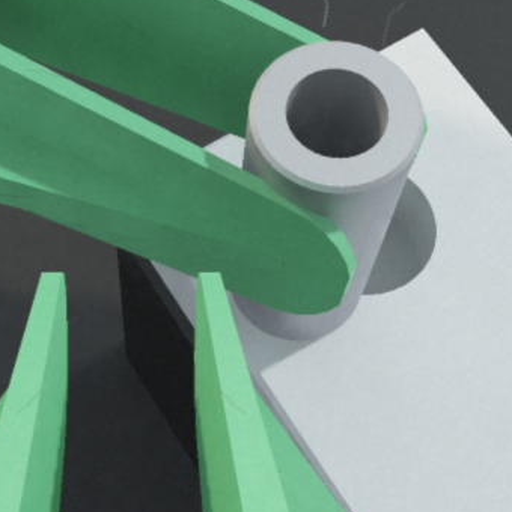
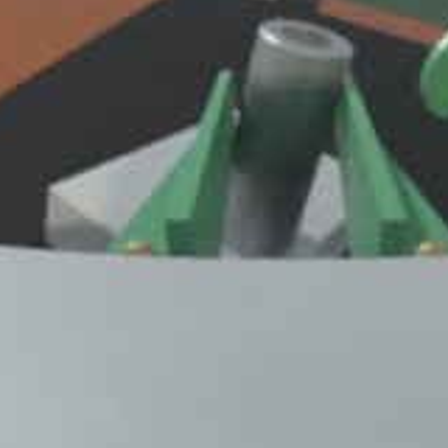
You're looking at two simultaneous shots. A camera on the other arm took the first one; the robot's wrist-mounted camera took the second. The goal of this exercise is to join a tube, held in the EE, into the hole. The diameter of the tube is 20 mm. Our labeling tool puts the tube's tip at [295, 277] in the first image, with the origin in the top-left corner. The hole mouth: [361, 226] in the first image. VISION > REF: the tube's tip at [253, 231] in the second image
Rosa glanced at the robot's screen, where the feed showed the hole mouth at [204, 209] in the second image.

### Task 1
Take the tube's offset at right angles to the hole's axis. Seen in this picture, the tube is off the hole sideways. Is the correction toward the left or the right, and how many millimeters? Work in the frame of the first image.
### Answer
Toward the right, 7.2 mm

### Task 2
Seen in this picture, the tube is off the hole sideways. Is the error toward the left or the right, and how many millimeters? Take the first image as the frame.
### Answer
Toward the left, 7.2 mm

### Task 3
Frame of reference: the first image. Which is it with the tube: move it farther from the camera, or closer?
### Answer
Move it farther from the camera, 11.3 mm.

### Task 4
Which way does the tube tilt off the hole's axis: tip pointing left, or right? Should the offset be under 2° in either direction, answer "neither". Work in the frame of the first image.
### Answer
neither

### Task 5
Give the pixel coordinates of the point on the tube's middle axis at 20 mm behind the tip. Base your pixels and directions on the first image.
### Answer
[309, 221]

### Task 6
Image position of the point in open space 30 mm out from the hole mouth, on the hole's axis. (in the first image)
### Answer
[394, 130]

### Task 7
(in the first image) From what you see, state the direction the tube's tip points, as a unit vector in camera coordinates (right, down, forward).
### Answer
[0.02, 0.40, 0.92]

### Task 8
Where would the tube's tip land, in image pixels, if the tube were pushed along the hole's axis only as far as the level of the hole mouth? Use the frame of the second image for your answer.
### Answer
[253, 232]

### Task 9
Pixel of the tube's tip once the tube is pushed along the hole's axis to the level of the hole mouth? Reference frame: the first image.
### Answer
[295, 278]
